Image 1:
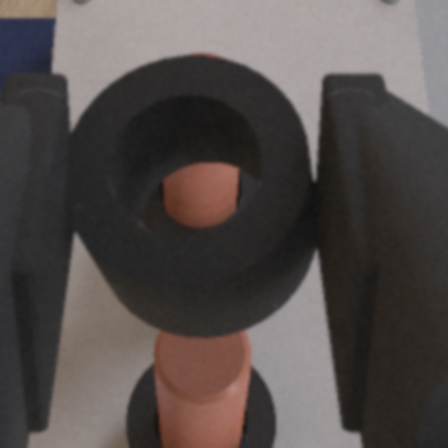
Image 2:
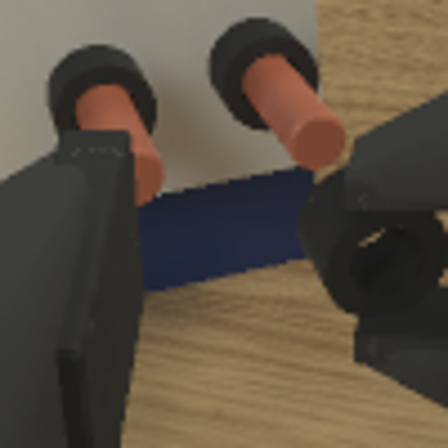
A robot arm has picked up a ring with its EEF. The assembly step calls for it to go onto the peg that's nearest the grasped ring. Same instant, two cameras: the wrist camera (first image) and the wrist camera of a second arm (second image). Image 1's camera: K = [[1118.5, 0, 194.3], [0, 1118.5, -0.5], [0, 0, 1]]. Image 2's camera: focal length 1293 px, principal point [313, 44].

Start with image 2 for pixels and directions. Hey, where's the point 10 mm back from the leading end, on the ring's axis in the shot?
[375, 242]

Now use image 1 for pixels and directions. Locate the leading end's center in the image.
[206, 226]

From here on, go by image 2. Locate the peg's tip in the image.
[318, 143]

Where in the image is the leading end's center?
[357, 214]

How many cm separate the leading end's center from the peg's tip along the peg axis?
3.72 cm

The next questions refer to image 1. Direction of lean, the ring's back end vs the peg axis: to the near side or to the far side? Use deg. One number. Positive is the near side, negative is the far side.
1

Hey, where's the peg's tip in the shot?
[202, 352]

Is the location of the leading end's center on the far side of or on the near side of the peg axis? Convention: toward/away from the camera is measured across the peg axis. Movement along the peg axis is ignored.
far side

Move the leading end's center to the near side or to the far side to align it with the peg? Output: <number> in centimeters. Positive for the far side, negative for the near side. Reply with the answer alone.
-0.35

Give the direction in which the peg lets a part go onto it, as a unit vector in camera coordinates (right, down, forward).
[0.00, 0.55, 0.83]

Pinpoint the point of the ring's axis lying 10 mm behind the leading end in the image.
[194, 191]

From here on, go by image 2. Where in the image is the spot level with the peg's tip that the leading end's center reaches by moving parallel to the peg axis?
[304, 145]

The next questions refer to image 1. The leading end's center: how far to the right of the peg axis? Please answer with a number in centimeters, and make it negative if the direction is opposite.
0.02

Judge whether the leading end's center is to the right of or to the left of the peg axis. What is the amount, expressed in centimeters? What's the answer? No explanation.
right, 0.02 cm

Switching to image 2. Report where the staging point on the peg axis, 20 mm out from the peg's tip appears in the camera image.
[347, 178]

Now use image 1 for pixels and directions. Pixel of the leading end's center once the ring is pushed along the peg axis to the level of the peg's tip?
[204, 327]

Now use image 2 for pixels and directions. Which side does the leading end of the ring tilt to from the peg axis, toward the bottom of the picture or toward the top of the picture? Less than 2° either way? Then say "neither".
up

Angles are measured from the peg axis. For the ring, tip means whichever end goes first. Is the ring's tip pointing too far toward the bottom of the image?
No
